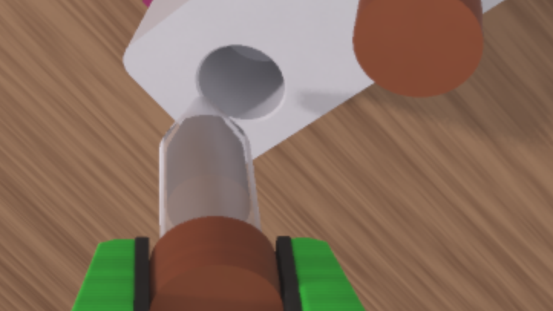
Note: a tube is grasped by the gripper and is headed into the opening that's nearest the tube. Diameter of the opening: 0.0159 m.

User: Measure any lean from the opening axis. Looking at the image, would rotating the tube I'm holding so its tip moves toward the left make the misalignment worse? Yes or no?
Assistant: Yes
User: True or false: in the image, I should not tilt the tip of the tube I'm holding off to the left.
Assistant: True
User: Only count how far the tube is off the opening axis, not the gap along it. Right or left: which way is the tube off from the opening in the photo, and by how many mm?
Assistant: Left, 5.3 mm
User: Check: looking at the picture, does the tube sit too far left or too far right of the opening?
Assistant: Too far left
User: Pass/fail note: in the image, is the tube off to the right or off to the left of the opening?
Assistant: Off to the left
